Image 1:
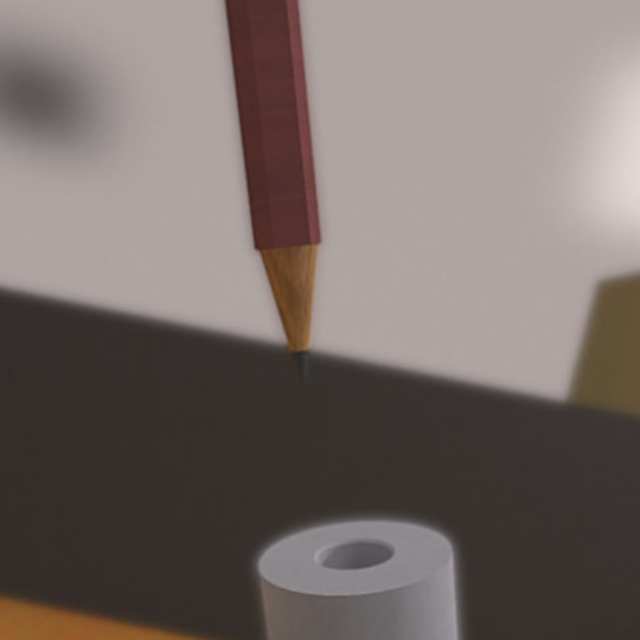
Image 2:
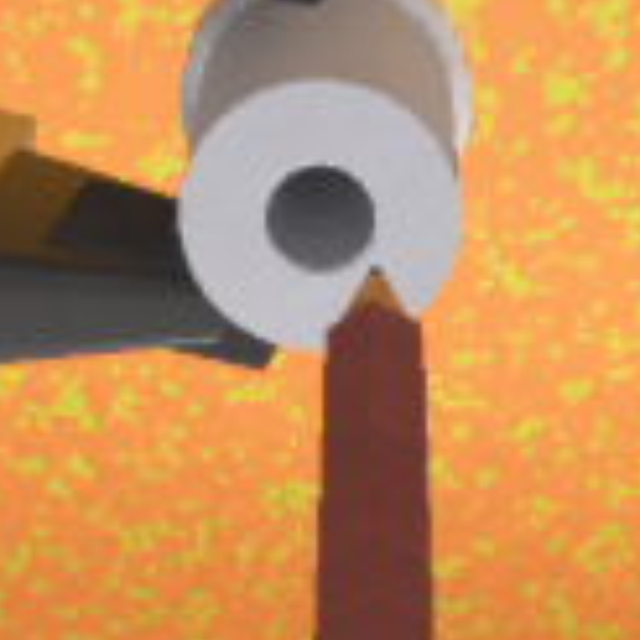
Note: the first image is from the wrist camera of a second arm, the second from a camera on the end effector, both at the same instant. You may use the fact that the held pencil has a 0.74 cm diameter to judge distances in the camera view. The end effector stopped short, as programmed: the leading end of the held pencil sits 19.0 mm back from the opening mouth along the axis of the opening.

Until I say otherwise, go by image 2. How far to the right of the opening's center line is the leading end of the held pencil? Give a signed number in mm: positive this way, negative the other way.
4.2
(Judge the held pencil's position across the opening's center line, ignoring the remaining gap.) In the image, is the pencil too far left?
No
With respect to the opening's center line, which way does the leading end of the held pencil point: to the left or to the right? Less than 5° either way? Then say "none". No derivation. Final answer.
none
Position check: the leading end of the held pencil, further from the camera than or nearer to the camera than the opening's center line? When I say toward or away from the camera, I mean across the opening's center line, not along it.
nearer
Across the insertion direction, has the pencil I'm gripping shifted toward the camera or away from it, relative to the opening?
It has shifted toward the camera.
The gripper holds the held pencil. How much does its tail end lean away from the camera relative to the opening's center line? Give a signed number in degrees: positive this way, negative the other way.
0
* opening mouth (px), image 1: [354, 553]
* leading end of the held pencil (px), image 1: [302, 382]
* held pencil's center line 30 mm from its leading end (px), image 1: [270, 83]
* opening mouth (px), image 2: [320, 219]
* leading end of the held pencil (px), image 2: [375, 270]
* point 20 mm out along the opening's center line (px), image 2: [315, 321]
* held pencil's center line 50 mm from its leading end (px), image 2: [375, 608]
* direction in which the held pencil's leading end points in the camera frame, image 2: [0.00, -0.55, 0.83]
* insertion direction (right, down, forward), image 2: [0.00, -0.55, 0.83]
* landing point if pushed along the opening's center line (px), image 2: [375, 176]
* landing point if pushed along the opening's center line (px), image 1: [320, 544]
